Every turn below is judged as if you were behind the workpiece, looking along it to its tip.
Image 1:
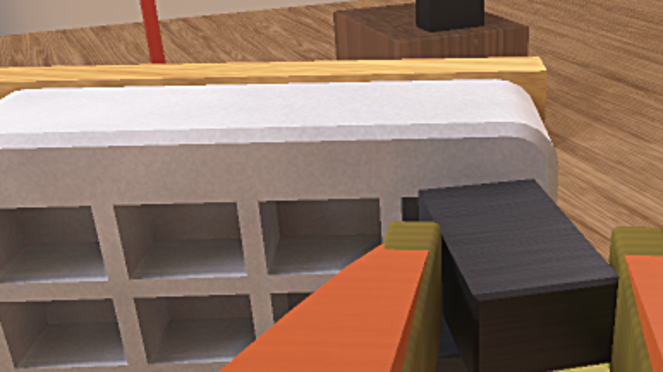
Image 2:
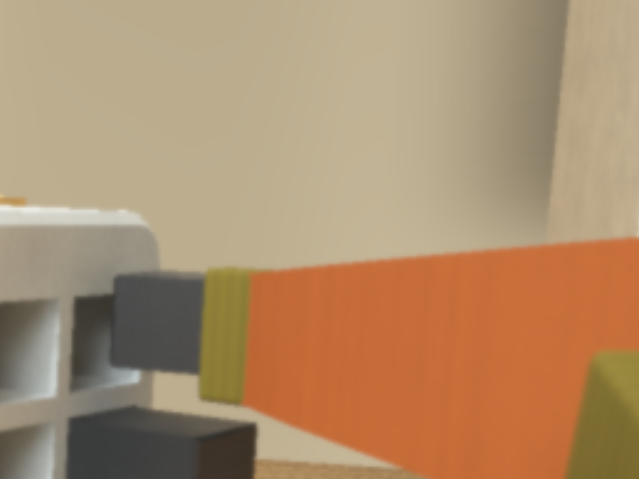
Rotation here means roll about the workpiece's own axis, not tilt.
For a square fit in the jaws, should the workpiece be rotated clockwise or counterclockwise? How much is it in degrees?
0 deg
